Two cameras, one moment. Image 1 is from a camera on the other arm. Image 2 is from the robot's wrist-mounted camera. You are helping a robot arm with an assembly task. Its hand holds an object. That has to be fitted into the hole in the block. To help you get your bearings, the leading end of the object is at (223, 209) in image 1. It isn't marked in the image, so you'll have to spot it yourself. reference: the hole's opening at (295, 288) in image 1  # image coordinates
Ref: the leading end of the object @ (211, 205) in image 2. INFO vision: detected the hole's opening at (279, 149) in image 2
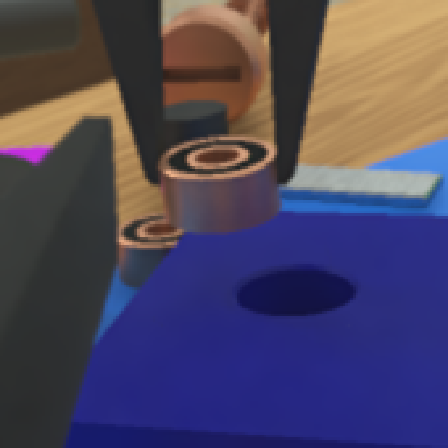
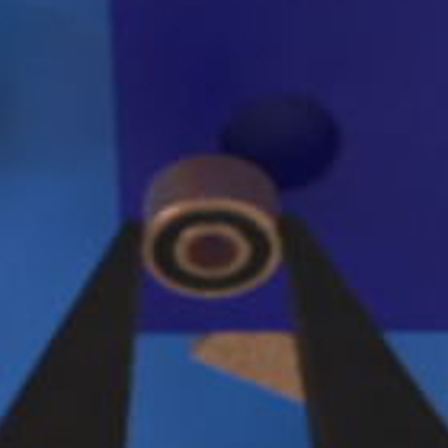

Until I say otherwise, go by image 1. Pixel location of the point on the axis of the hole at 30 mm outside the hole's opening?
(287, 137)
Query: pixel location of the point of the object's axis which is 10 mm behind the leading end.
(218, 159)
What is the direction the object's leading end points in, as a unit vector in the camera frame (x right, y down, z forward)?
[0.08, 0.94, 0.34]
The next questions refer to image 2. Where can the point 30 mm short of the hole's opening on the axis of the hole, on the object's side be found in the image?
(298, 266)
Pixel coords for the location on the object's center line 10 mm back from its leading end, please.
(211, 249)
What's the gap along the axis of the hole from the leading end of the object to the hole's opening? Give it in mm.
16 mm
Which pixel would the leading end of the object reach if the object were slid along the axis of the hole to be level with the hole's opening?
(209, 149)
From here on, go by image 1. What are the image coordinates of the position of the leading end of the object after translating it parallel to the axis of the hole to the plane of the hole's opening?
(228, 286)
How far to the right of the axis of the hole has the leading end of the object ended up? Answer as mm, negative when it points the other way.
-13
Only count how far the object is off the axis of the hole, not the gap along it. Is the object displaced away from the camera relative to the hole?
Yes
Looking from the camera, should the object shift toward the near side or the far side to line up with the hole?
Near side
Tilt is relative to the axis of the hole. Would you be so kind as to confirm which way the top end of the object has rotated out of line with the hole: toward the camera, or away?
Toward
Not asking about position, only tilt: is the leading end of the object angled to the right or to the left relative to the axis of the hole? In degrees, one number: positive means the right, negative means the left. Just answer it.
1
